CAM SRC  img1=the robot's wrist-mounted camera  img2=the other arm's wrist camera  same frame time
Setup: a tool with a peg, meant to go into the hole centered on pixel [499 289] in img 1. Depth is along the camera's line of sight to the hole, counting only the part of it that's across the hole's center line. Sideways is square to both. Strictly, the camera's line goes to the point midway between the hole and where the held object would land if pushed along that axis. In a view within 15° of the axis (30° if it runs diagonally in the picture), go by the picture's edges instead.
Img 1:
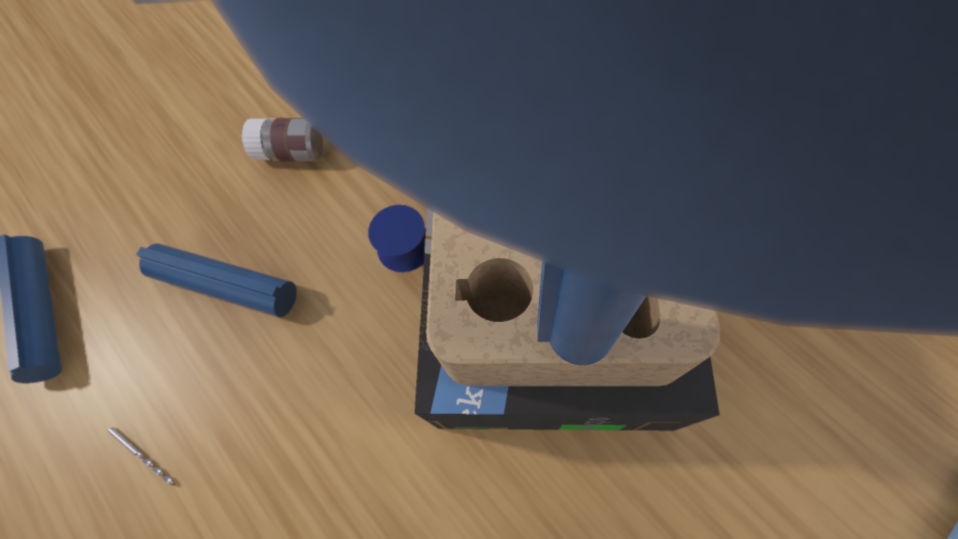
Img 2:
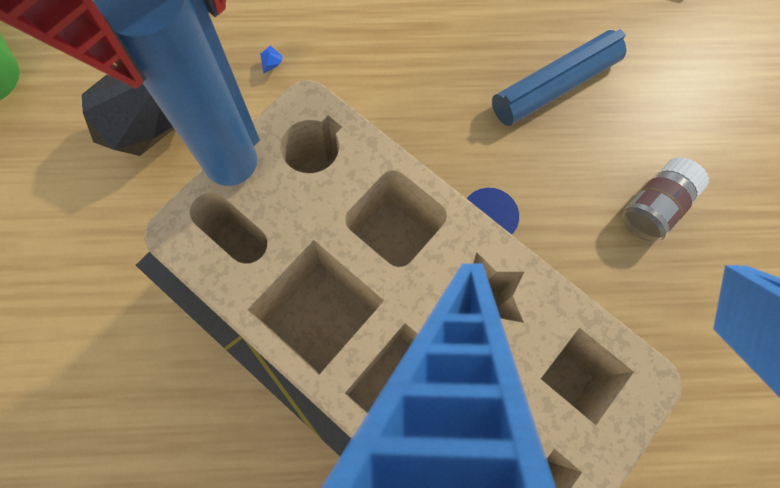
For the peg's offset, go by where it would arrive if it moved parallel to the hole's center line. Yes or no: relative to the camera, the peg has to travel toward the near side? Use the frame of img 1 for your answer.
No
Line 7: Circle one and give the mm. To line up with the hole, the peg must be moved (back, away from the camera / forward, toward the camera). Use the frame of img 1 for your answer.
Back, away from the camera, 14 mm
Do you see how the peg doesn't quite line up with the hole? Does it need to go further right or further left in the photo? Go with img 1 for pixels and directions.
It needs to go further left.
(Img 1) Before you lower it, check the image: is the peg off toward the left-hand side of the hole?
No
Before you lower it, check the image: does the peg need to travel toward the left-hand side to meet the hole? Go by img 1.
Yes
